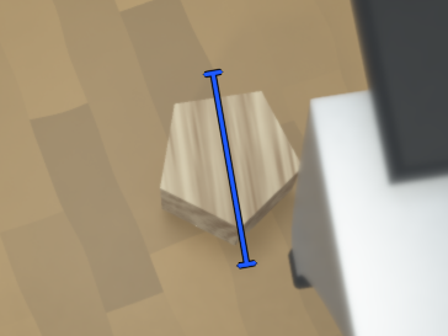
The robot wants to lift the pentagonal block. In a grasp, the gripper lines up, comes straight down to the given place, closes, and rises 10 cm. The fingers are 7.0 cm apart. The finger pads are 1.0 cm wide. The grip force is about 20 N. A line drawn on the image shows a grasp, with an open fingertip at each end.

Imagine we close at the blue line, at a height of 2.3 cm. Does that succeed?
Yes.
